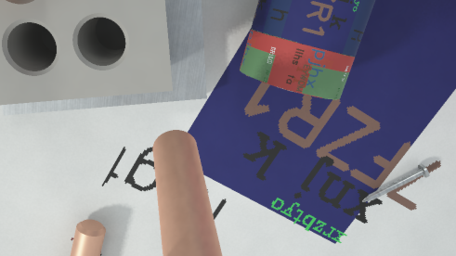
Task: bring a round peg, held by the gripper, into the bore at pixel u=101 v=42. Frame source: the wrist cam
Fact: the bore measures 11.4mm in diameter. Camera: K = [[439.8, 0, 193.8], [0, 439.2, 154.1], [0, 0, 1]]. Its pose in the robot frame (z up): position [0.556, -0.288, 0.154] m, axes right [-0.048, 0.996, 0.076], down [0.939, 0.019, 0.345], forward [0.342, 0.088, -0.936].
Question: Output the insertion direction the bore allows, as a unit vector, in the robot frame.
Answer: [0.00, 0.00, -1.00]
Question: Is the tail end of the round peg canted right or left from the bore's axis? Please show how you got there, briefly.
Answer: Tip at [174, 144]
30 mm back along its center line: [188, 232]
If it were straight, that would be at [179, 195]
The difference has a component of 9.1 px right
At about 5.14 px/mm, that's 9.1 / 5.14 = 1.8 mm
Its tail end leans asin(1.8 / 30) = 3° that way, so its tip points left
=> Right
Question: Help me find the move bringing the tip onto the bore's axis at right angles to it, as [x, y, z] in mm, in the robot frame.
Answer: [-24.3, -18.0, 0.0]
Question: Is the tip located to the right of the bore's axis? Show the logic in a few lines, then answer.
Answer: Tip at [174, 144], bore at [101, 42]
Gap along the axis ≈ 2.9 mm
Pushed straight in, it lands at [173, 141]
Its miss has a component of 68.3 px right
Scale that way ≈ 4.05 px/mm
Offset = 68.3 / 4.05 = 16.9 mm
=> Yes
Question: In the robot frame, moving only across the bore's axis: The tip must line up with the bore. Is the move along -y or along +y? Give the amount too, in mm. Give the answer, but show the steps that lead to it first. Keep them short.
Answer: Move right ≈ -16.8 mm, along [-0.05, 1.00, 0.00]
Move toward the bottom of the picture ≈ -25.1 mm, along [1.00, 0.05, 0.00]
y: -16.8 × 1.0 + -25.1 × 0.05 = -18.1 mm
=> -y, 18.1 mm
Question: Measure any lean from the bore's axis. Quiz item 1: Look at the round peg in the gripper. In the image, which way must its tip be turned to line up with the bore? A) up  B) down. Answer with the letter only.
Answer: B
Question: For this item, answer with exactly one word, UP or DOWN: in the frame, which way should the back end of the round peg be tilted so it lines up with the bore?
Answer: UP
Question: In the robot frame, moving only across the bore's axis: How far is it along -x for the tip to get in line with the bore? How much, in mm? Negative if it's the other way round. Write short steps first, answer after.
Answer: Move right ≈ -16.8 mm, along [-0.05, 1.00, 0.00]
Move toward the bottom of the picture ≈ -25.1 mm, along [1.00, 0.05, 0.00]
x: -16.8 × -0.05 + -25.1 × 1.0 = -24.3 mm
=> 24.3
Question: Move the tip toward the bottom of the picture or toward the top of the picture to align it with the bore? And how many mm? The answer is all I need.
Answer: Up, 25.1 mm
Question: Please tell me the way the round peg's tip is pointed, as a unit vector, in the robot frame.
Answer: [-0.29, -0.07, -0.95]
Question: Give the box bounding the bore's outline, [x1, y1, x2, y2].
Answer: [76, 17, 125, 66]
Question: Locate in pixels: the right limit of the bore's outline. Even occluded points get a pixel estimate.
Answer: [125, 42]
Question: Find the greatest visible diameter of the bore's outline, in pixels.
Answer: 50 px
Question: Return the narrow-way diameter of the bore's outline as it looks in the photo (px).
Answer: 47 px
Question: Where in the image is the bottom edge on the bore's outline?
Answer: [102, 66]
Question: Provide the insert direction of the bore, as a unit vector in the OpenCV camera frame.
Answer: [-0.08, -0.34, 0.94]
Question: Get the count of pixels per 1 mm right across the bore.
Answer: 4.3
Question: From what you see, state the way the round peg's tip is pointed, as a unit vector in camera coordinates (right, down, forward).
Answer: [-0.13, -0.60, 0.79]
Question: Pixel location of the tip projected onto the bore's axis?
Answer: [99, 43]
